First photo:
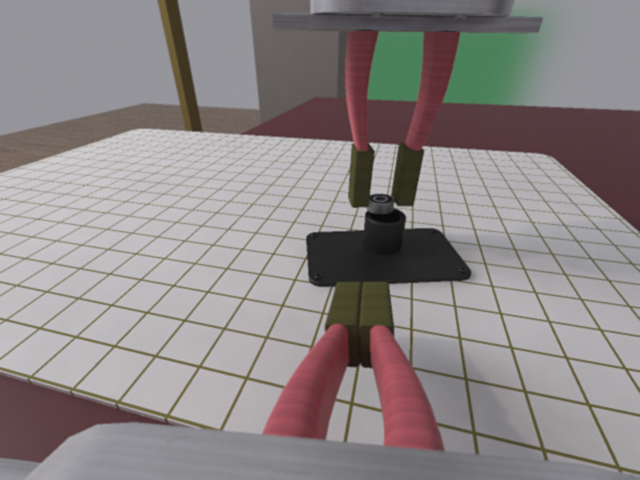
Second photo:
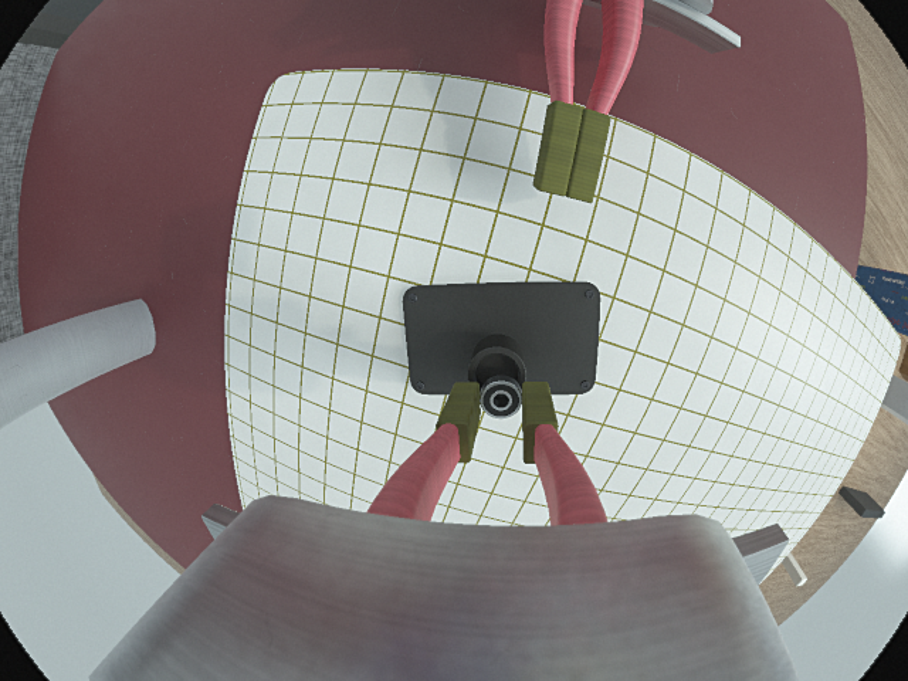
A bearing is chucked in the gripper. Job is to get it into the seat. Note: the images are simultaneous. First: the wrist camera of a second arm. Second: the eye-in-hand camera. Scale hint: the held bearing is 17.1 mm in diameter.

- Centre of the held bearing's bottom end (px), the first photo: (379, 207)
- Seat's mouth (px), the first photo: (385, 215)
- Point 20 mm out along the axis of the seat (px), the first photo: (389, 183)
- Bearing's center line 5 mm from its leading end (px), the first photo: (380, 200)
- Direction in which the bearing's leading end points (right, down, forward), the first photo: [0.03, 0.85, 0.52]
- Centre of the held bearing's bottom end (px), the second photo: (501, 394)
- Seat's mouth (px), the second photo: (496, 375)
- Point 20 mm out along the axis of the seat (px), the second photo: (494, 396)
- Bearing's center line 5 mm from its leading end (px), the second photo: (501, 399)
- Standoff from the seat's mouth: 1 mm
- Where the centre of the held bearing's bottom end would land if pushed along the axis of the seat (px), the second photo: (501, 393)
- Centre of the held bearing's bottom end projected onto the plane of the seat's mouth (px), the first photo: (379, 209)
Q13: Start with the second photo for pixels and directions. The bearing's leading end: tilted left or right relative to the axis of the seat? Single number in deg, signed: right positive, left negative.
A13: -2
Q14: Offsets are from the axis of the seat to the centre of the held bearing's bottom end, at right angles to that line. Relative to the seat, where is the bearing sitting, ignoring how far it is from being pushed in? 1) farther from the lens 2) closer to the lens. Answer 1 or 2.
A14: 1
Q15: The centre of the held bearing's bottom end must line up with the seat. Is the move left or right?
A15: Left
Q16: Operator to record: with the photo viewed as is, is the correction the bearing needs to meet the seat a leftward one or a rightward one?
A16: Leftward
